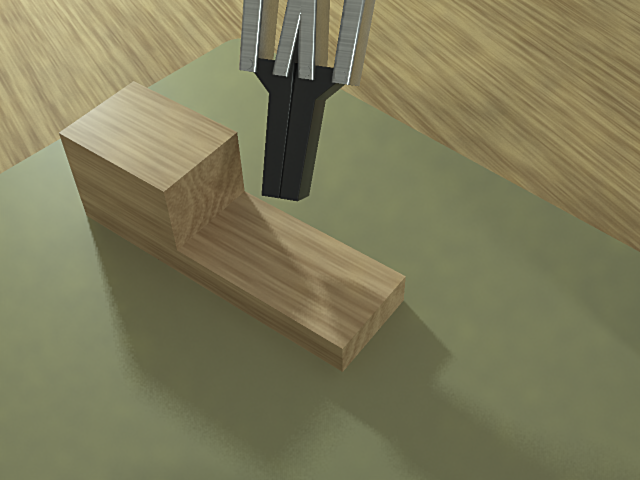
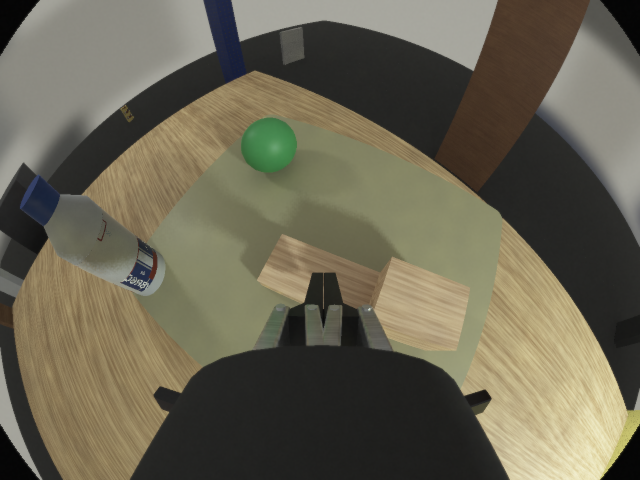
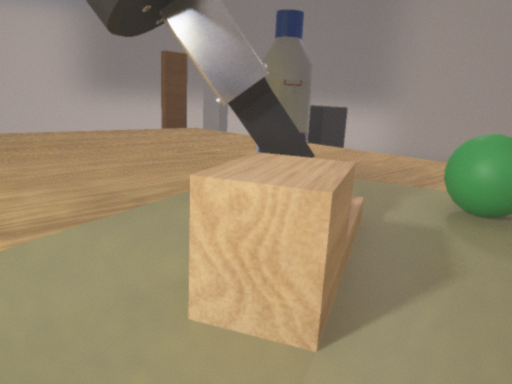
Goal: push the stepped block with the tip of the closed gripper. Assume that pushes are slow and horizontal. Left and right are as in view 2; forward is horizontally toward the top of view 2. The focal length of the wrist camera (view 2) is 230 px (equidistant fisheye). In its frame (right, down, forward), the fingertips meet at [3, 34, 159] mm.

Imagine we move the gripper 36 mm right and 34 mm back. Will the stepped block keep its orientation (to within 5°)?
No.

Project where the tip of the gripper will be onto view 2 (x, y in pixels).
[377, 334]
